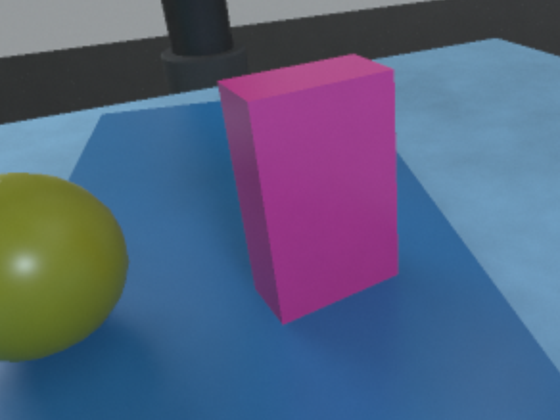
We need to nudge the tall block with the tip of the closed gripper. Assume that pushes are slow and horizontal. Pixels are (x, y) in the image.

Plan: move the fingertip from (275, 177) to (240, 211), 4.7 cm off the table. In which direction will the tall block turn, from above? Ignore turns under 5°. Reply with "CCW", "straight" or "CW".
CCW
